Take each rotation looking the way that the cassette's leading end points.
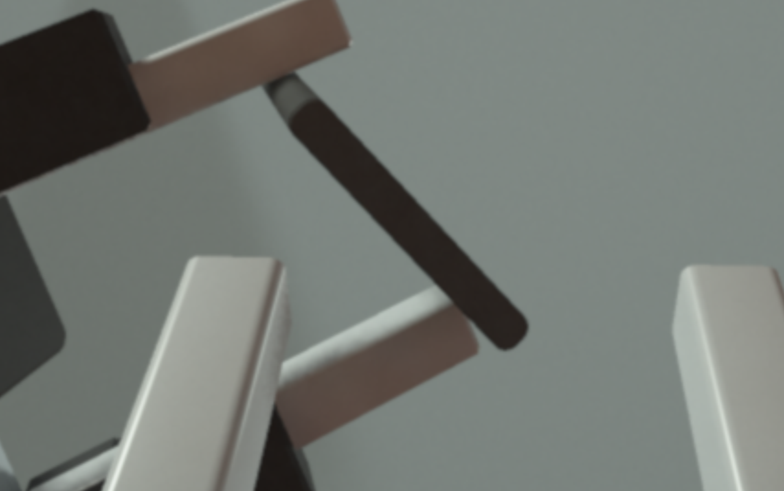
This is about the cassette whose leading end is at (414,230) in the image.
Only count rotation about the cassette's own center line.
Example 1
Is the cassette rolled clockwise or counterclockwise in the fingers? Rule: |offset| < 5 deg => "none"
Clockwise

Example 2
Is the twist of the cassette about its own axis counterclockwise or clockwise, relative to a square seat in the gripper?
Clockwise
